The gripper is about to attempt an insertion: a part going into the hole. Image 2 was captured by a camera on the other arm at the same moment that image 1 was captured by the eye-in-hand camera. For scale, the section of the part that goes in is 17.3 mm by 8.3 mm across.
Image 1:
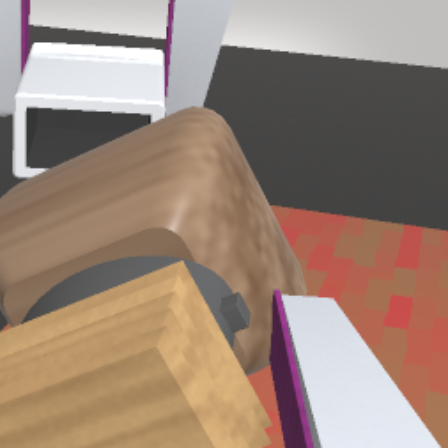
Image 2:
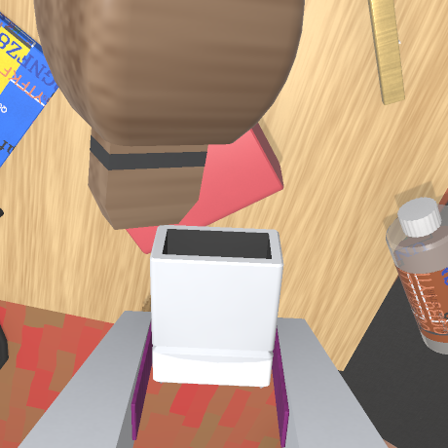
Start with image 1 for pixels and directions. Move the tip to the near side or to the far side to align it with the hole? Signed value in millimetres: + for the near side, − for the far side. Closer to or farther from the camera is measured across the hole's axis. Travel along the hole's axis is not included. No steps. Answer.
+1
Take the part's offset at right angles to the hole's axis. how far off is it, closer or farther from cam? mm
farther, 1 mm
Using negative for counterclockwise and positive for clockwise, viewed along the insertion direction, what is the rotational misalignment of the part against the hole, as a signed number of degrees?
-31°
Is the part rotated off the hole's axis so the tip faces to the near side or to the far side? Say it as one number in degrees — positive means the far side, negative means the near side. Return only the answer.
0
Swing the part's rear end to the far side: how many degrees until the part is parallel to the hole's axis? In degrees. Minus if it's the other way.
0
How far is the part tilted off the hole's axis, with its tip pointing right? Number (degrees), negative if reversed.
+8
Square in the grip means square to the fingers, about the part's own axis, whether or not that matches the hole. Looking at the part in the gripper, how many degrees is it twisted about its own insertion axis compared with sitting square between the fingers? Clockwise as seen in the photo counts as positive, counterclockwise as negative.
-31°
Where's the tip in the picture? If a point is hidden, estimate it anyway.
(177, 161)
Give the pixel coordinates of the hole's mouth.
(87, 141)
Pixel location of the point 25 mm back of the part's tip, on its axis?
(154, 234)
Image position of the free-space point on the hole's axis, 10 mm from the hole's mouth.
(83, 166)
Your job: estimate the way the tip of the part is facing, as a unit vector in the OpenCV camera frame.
[0.17, -0.43, 0.89]
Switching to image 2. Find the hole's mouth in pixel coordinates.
(217, 243)
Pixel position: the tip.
(140, 219)
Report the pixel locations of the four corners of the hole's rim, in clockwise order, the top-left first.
(167, 228), (268, 233), (271, 259), (161, 254)
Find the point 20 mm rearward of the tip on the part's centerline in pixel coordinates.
(154, 106)
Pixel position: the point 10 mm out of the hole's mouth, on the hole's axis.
(219, 191)
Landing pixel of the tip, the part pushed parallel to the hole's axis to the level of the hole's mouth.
(141, 237)
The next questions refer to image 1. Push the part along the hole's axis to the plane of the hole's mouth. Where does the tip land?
(177, 152)
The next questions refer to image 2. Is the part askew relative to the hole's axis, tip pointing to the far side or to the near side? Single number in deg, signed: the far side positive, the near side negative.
+1
